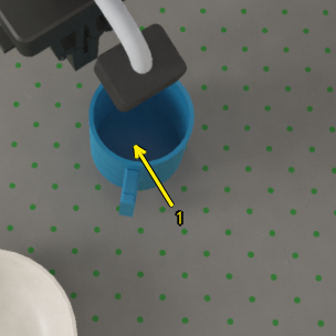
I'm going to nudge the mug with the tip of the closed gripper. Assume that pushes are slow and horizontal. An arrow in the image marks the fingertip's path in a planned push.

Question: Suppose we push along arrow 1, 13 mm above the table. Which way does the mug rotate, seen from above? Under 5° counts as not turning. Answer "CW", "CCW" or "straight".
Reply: straight
